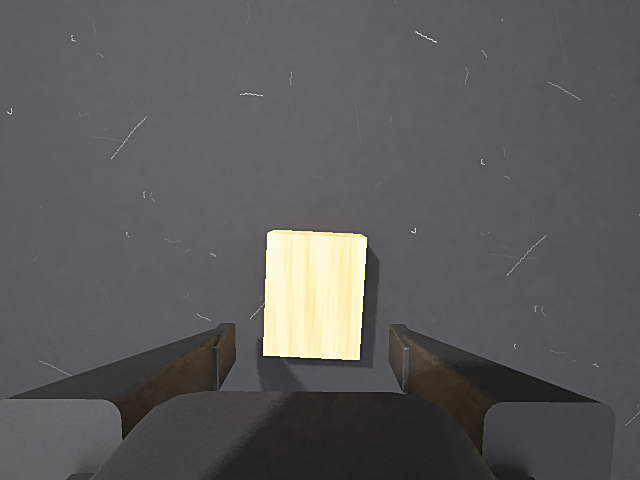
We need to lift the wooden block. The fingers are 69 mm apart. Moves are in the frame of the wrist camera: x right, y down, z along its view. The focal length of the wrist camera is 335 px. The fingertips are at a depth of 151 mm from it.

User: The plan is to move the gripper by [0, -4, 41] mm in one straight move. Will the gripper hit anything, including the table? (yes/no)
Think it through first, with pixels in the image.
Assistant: Path of the gripper's tip: [312, 342] to [314, 314]
Height above the table: 27 mm to -14 mm
After 28 mm, a finger hits the table at [391, 308].
Answer: yes

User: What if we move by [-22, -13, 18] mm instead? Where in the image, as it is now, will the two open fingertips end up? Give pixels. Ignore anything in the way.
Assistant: [200, 304] and [337, 305]

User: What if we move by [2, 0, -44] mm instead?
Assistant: [208, 383] and [423, 385]
